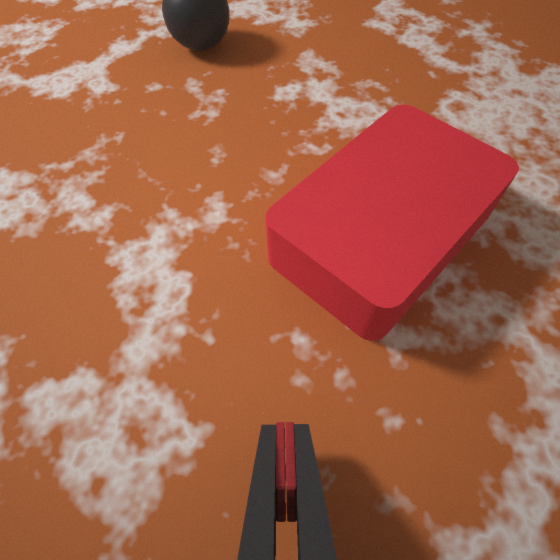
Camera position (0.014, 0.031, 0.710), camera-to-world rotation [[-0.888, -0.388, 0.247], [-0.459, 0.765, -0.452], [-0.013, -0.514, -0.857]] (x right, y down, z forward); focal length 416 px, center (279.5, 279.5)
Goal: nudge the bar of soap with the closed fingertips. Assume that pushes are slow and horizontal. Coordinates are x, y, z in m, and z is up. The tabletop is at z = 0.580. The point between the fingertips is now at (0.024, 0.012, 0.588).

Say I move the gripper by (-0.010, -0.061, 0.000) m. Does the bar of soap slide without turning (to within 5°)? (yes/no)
no

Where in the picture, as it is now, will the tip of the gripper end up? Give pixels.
(394, 282)

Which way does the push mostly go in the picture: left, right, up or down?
up

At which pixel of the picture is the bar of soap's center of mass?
(389, 212)

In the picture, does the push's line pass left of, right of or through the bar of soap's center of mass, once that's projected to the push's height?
Right of it

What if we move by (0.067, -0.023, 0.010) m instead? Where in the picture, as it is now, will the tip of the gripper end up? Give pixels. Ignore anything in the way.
(131, 264)

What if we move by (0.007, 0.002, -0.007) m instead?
(261, 437)

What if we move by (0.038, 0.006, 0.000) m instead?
(159, 392)
